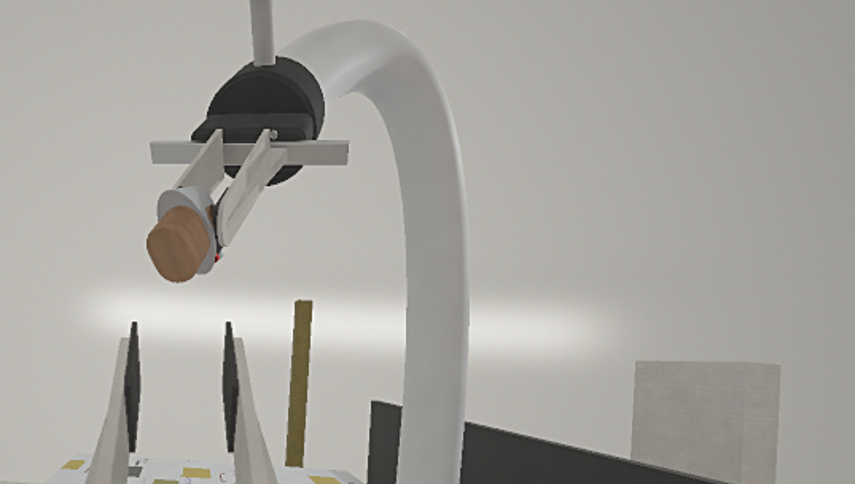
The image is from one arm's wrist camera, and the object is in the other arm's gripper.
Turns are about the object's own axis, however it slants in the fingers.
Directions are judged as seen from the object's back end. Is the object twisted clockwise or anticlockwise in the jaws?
clockwise
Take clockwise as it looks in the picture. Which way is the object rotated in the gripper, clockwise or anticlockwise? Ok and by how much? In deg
anticlockwise, 21°
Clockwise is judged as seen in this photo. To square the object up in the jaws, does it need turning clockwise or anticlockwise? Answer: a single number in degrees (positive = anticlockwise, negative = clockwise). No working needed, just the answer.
-21
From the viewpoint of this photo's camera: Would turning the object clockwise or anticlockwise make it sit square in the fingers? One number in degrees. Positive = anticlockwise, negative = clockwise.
-21
